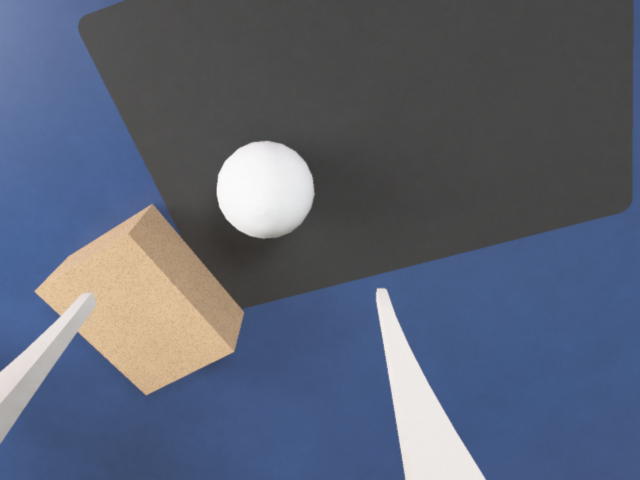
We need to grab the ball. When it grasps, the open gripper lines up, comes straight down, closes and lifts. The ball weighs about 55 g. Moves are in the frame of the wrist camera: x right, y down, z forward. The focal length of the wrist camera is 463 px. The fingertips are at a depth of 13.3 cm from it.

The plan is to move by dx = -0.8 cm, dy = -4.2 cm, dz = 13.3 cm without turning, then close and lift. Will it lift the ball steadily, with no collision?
Yes

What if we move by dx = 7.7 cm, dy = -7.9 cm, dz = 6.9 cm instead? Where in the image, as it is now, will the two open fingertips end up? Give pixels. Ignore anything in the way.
(346, 98) and (533, 94)

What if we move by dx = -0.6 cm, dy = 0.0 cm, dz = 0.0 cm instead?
(72, 298) and (354, 293)

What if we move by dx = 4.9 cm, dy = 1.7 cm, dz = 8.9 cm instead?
(287, 311) and (457, 308)
